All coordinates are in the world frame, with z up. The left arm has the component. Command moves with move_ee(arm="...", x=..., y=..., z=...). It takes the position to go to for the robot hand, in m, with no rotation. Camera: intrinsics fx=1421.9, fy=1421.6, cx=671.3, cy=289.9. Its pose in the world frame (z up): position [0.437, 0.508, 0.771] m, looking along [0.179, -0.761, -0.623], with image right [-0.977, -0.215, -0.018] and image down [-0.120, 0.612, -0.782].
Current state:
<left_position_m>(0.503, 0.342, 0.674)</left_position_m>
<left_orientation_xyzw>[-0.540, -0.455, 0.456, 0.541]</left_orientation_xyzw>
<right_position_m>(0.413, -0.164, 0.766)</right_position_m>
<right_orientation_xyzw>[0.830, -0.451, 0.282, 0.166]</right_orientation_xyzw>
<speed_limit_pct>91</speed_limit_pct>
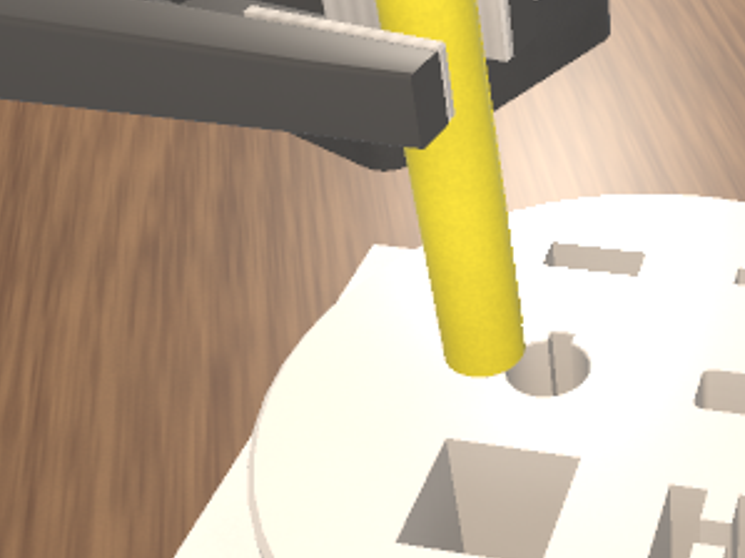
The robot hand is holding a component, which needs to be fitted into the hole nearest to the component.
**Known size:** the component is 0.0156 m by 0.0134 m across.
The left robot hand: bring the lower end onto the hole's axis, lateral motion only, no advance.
move_ee(arm="left", x=0.493, y=0.341, z=0.674)
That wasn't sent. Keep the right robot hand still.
move_ee(arm="right", x=0.413, y=-0.164, z=0.766)
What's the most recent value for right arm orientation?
[0.830, -0.451, 0.282, 0.166]
